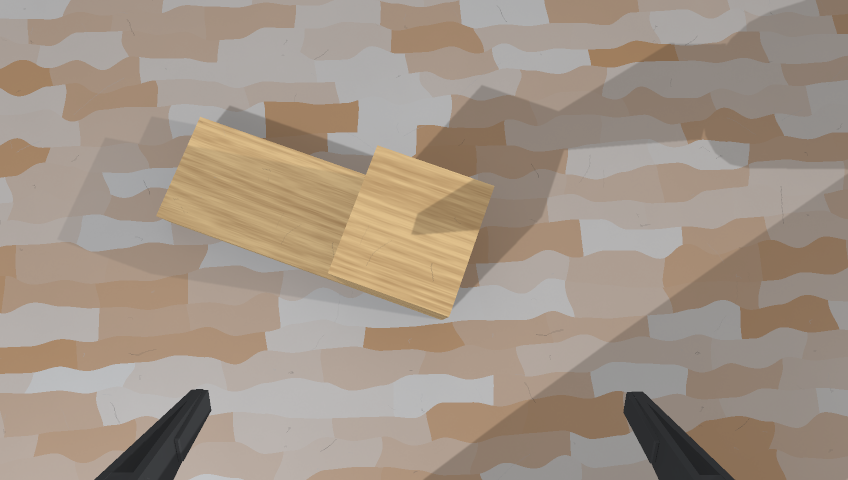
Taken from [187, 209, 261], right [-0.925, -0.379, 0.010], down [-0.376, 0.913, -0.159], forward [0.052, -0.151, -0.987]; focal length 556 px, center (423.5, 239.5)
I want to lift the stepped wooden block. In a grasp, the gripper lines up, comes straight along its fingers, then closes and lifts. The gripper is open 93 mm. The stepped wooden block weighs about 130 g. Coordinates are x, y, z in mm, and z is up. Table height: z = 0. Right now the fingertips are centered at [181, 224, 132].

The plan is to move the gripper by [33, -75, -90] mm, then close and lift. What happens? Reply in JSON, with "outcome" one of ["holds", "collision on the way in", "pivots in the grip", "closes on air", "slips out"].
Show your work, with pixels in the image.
Open fingertips: [297, 164] and [526, 166]
Their height above the table: 42 mm
Way in: clear.
The fingers overlap it by 28 mm from their tips.
Width at the pads: 47 mm
Once gripped, the pads press on it about 10° from head-on.
Weight: about 130 g
Center of mass: [367, 229]
The pads can hold that.
Answer: {"outcome": "holds"}
